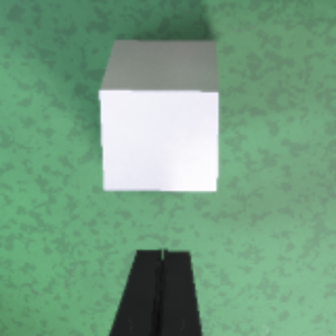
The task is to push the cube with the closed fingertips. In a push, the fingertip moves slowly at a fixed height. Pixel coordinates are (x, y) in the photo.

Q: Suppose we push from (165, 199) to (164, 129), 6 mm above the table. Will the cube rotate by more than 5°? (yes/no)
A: no
